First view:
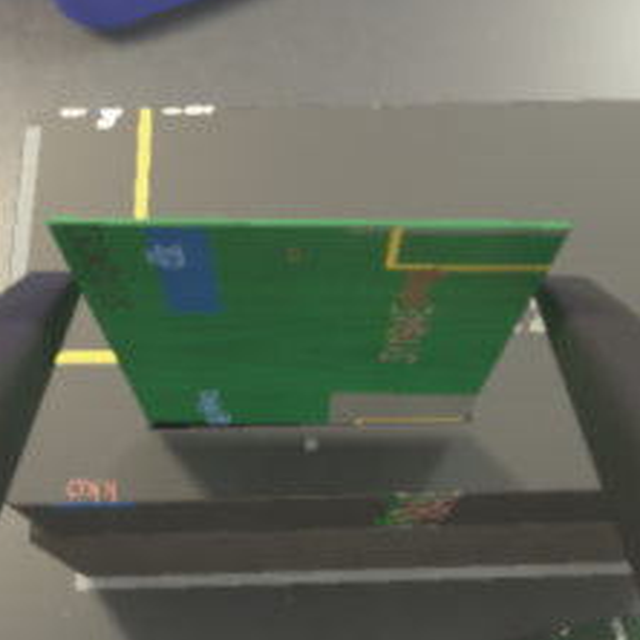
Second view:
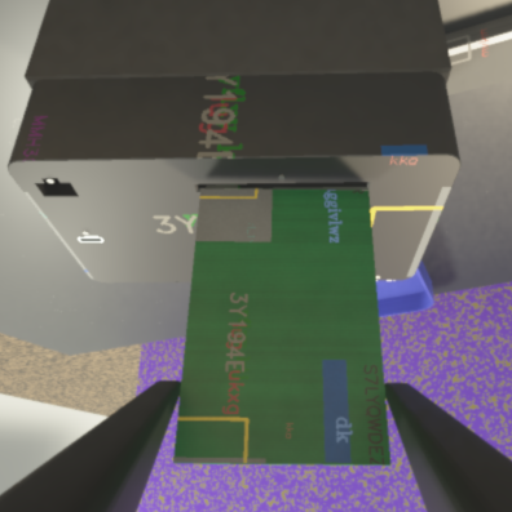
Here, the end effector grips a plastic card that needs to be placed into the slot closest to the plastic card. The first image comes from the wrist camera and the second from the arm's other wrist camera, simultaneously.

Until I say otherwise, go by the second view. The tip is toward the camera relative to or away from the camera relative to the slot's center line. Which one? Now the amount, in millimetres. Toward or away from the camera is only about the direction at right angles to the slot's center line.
toward, 1.2 mm
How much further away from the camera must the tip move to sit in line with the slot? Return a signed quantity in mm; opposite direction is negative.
1.2
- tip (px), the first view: (304, 421)
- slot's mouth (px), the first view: (310, 417)
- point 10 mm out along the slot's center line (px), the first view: (310, 403)
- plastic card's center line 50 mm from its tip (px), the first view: (306, 331)
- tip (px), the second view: (284, 189)
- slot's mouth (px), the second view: (282, 187)
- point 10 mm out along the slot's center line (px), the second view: (281, 211)
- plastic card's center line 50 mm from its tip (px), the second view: (283, 331)
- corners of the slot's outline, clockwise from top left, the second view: (196, 185), (368, 183), (367, 188), (198, 190)
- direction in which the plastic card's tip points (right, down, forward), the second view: [0.01, -0.91, 0.42]
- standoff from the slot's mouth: 2.2 mm
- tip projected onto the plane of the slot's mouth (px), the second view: (284, 184)
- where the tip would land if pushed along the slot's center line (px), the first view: (304, 424)
